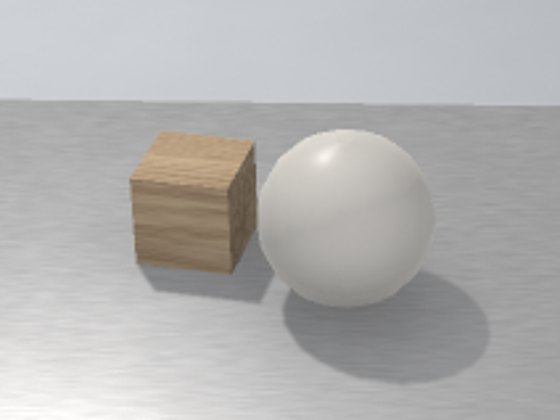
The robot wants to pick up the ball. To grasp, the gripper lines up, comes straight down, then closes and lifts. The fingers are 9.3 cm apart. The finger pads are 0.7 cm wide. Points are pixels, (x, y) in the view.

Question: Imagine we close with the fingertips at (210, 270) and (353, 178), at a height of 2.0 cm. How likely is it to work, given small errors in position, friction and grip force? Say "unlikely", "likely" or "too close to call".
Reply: unlikely
